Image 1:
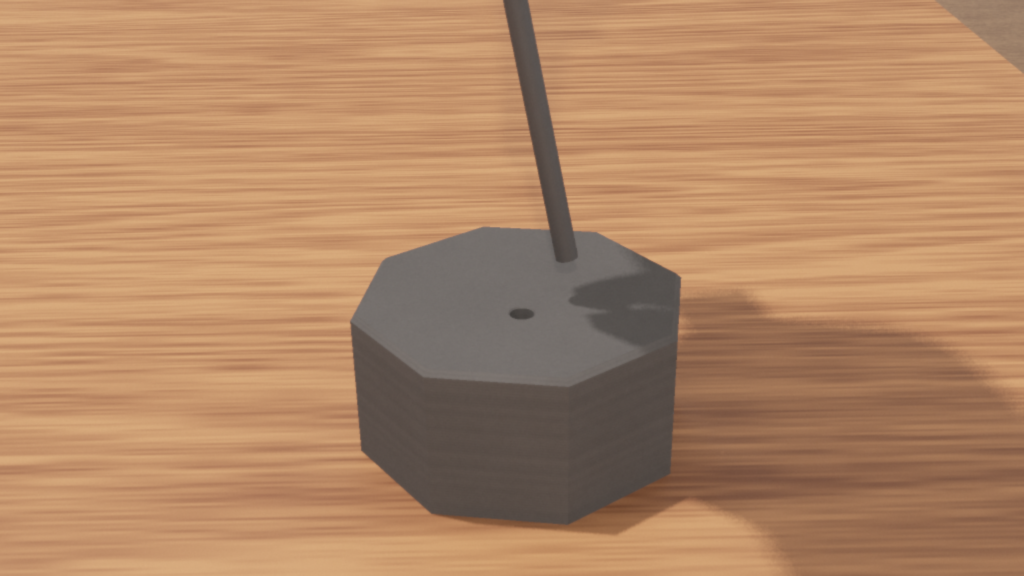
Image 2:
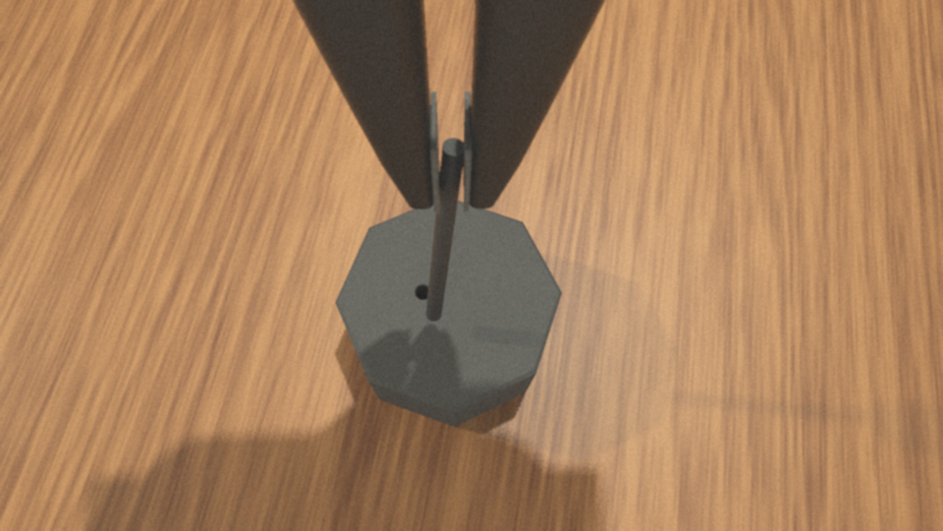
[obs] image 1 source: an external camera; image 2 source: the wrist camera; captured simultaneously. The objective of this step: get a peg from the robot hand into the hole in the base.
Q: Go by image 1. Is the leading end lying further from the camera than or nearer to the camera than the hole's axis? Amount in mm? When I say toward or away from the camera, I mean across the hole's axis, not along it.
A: further, 5.2 mm
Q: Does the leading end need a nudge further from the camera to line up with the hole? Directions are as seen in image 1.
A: no
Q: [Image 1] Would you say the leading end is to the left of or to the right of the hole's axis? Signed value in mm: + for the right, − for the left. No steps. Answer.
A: 7.9
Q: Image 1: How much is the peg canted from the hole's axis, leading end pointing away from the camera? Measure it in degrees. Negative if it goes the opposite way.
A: -2
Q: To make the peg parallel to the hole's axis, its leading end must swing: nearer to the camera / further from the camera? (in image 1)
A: further
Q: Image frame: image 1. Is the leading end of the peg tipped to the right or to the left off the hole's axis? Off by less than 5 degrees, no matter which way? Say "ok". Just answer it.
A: right
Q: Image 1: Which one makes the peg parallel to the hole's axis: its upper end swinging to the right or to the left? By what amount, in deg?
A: right, 11 degrees
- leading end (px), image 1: [566, 257]
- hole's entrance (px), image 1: [521, 312]
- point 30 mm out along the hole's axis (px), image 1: [520, 152]
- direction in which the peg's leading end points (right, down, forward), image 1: [0.20, 0.89, 0.42]
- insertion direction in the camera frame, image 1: [0.01, 0.88, 0.47]
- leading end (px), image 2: [433, 314]
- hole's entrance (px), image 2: [422, 292]
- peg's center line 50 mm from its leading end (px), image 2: [448, 194]
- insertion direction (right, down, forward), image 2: [-0.03, 0.36, 0.93]
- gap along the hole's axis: 8.2 mm
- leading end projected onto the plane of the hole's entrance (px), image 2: [434, 323]
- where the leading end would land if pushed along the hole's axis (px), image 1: [566, 298]
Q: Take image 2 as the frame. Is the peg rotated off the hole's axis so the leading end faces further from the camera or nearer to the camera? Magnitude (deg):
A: nearer, 9 degrees
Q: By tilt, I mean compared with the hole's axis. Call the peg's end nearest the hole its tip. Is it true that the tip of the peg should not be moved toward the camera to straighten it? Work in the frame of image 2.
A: Yes
